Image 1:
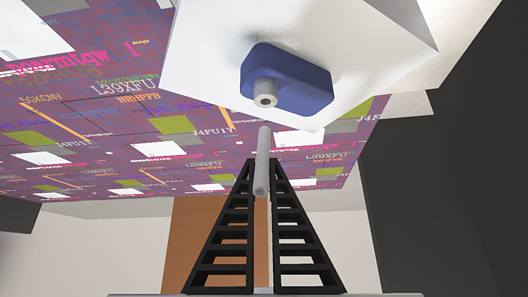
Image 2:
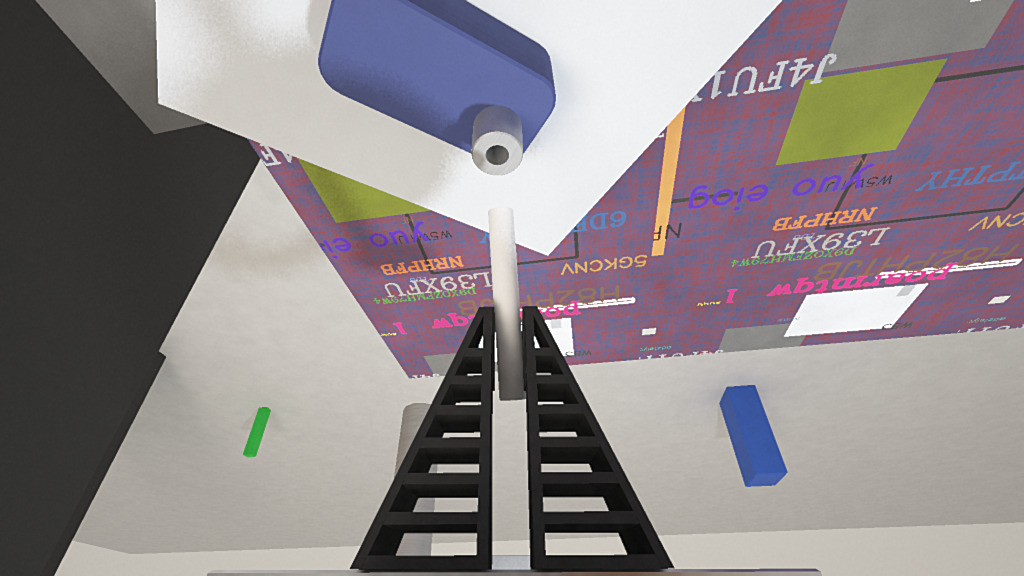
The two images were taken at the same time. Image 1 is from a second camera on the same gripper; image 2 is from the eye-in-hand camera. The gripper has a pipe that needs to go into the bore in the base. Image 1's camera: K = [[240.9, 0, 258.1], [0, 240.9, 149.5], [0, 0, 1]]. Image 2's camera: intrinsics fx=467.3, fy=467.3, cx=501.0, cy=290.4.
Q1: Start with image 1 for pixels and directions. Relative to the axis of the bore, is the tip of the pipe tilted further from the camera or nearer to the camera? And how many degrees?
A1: further, 29 degrees
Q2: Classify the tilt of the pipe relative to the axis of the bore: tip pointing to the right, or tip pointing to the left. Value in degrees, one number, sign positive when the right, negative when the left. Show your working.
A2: Tip at (264, 130)
50 mm back along its center line: (260, 188)
If it were straight, that would be at (266, 212)
The difference has a component of 4.5 px to the left
At about 2.03 px/mm, that's 4.5 / 2.03 = 2.2 mm
Its tail end leans asin(2.2 / 50) = 3° that way, so its tip points to the right
Answer: 3
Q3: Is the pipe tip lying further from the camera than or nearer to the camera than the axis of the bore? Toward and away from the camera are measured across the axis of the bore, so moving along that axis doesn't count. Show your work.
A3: Image 1: tip at (264, 130), bore at (265, 101)
Image 2: tip at (500, 211), bore at (497, 155)
Let g be the gap along the axis, d the offset away from image 1's camera, and s the offset to the right in image 1
s ≈ -1.0 mm
In image 1 it looks 17.6 mm out along the axis: 0.81 g + 0.59 d = 17.6
In image 2 it looks 15.1 mm out along the axis: 0.58 g - 0.82 d + 0.04 s = 15.1
Solving: g = 23.2 mm, d = -2.0 mm
Answer: nearer
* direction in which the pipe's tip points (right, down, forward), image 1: [0.06, -0.59, 0.80]
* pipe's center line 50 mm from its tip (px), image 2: (512, 391)
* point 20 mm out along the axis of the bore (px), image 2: (497, 197)
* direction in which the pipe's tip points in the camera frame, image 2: [-0.06, -0.98, 0.17]
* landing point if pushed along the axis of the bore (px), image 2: (500, 160)
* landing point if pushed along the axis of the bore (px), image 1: (264, 99)
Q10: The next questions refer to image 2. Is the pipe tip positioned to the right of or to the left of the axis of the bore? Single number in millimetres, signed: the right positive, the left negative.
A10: 1.0
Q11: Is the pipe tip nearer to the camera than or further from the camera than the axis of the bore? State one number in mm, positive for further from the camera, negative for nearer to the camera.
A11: 2.0
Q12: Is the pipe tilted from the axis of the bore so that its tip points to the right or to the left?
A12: left
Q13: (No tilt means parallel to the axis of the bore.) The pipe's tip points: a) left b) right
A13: a
